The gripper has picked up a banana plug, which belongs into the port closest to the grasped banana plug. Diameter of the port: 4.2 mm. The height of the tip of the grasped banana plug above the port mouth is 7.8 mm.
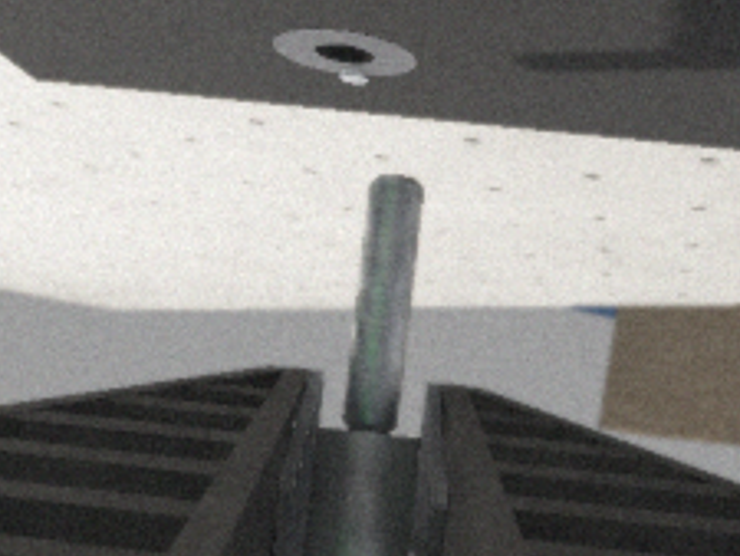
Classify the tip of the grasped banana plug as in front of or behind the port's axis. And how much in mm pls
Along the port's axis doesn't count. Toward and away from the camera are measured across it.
Behind, 1 mm
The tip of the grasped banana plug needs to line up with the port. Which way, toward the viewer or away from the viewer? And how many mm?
Toward, 1 mm
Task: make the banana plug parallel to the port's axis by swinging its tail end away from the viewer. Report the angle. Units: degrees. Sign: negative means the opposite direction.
-1
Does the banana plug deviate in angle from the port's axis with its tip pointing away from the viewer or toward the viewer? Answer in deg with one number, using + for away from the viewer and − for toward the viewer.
-1
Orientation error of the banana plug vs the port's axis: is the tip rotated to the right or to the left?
Left
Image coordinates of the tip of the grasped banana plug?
(397, 177)
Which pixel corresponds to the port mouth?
(344, 53)
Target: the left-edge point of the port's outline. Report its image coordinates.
(314, 49)
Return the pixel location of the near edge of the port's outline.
(345, 44)
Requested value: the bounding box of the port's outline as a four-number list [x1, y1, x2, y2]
[314, 43, 374, 62]
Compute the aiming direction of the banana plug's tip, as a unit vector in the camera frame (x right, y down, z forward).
[0.11, -0.99, -0.05]
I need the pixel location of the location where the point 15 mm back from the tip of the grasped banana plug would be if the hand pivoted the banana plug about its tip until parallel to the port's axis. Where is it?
(364, 388)
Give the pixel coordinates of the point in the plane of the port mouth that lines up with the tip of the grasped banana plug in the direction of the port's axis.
(414, 67)
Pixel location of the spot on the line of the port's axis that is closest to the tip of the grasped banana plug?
(327, 164)
